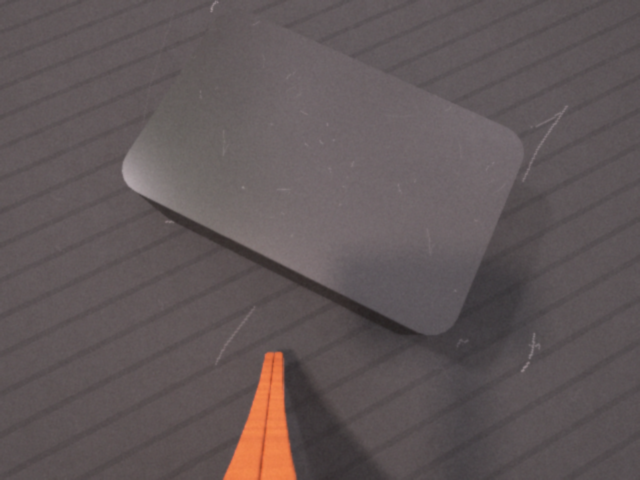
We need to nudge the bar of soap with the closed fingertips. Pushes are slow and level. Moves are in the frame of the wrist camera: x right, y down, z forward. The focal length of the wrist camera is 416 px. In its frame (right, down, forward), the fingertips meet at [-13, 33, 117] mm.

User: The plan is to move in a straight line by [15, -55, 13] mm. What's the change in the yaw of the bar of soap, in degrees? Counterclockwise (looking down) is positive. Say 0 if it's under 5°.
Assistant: 0

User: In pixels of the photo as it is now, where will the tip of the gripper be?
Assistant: [327, 168]

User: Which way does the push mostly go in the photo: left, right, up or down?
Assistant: up

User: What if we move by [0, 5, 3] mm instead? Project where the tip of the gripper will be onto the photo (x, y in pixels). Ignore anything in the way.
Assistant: [276, 373]

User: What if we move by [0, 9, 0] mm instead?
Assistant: [275, 390]
